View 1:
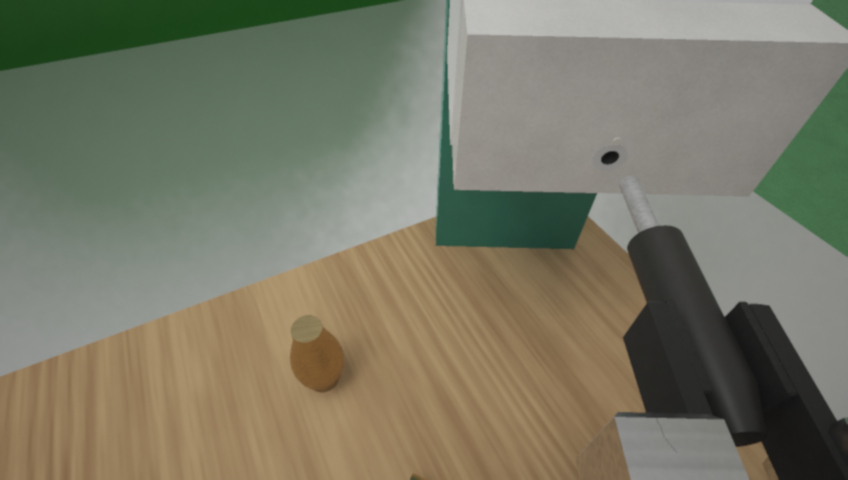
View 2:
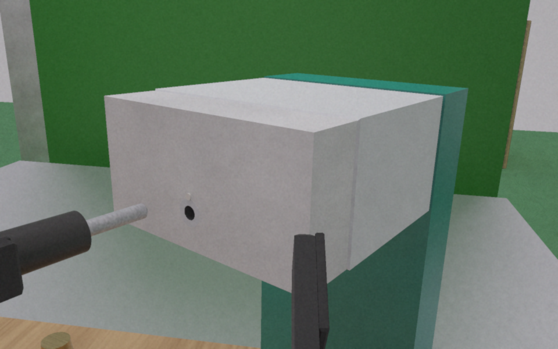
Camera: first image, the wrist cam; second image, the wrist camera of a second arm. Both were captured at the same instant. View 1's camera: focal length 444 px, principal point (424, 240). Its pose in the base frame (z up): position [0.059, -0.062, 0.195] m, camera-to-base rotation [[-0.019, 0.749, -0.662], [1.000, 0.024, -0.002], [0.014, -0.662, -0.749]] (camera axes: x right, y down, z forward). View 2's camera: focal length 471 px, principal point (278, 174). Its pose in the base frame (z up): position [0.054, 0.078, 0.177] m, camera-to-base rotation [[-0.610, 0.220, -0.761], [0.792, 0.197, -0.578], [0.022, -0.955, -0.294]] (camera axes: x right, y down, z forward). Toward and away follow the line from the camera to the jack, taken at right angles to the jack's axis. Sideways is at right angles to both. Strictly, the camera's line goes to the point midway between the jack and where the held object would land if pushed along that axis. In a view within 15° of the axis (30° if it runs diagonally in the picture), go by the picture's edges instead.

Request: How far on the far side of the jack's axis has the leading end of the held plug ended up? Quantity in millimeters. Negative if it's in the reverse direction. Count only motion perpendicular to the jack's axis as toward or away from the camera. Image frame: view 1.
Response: -4.6
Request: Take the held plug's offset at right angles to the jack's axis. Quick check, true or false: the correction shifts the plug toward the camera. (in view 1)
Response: False
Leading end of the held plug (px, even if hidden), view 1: (627, 181)
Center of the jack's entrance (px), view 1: (609, 157)
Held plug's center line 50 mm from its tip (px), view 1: (728, 413)
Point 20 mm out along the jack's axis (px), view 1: (633, 216)
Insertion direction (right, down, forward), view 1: [0.02, -0.75, 0.66]
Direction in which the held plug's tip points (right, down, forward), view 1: [0.02, -0.74, 0.67]
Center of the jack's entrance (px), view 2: (189, 213)
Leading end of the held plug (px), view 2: (144, 210)
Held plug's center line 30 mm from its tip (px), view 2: (25, 248)
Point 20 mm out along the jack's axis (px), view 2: (129, 235)
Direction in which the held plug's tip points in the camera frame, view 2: [0.61, -0.21, 0.76]
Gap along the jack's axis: 14.1 mm
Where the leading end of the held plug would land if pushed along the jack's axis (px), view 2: (185, 196)
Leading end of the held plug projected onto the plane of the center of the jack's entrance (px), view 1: (611, 141)
